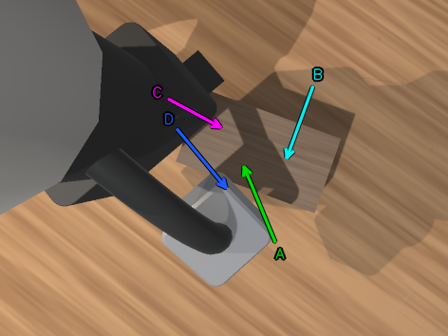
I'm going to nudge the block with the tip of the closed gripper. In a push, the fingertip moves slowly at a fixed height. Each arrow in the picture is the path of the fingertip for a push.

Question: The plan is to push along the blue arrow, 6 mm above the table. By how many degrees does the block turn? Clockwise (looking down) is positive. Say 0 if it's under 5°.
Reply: -34
